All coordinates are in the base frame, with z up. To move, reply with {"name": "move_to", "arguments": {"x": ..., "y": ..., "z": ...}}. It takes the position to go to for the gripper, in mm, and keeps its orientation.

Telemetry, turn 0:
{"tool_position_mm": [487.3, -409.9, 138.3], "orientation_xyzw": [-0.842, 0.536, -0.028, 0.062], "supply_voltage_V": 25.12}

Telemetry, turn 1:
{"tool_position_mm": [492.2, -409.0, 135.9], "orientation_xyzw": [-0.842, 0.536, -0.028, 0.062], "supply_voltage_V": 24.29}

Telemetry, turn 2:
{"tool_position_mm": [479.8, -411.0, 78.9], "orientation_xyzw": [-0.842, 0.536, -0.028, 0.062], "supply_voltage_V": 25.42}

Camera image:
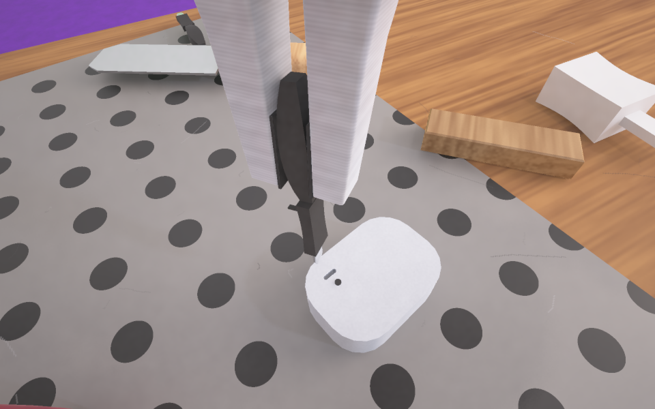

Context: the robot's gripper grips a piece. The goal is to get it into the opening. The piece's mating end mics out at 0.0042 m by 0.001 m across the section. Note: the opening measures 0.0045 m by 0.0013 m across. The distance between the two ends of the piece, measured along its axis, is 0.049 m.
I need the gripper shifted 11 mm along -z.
{"name": "move_to", "arguments": {"x": 479.8, "y": -411.0, "z": 67.9}}
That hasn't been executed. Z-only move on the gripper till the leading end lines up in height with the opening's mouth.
{"name": "move_to", "arguments": {"x": 479.8, "y": -411.0, "z": 66.1}}
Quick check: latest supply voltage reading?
25.42 V
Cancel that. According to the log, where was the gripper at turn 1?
[492.2, -409.0, 135.9]
